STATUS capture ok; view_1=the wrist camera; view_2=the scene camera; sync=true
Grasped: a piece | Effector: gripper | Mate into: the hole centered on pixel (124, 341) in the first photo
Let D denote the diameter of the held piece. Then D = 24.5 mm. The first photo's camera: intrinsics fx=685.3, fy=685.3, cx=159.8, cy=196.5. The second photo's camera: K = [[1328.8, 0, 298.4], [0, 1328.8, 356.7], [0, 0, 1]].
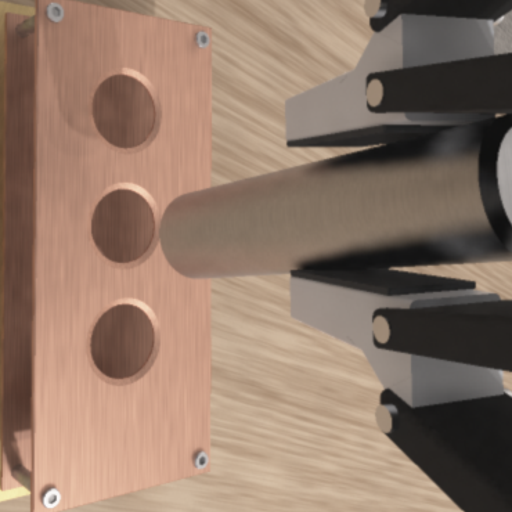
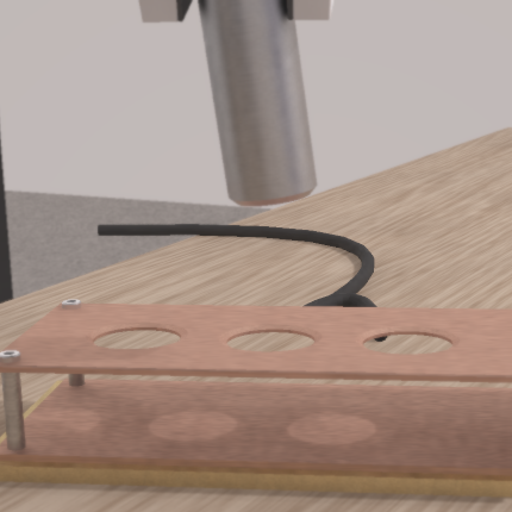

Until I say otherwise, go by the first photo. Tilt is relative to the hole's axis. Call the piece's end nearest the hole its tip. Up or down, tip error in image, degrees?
Down 6°
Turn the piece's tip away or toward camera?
toward
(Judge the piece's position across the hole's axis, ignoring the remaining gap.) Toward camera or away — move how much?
9.7 mm away from the camera.
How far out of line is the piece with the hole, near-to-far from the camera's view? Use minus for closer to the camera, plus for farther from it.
-9.7 mm
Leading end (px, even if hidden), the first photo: x=192, y=236
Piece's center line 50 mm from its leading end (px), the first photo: x=318, y=217
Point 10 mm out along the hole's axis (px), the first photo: x=140, y=346
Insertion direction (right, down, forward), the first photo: [-0.56, 0.02, 0.83]
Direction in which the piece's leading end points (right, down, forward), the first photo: [-0.53, 0.13, 0.84]
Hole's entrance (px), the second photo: x=407, y=339
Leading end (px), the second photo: x=273, y=197
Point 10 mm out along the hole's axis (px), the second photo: x=407, y=304
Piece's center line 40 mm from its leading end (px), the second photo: x=252, y=48
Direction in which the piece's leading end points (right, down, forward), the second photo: [0.14, 0.94, 0.30]
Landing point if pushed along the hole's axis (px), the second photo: x=277, y=339
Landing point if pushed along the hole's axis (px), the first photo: x=119, y=232
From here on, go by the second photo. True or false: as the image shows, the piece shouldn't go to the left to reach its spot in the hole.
True
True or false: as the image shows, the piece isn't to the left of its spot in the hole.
False
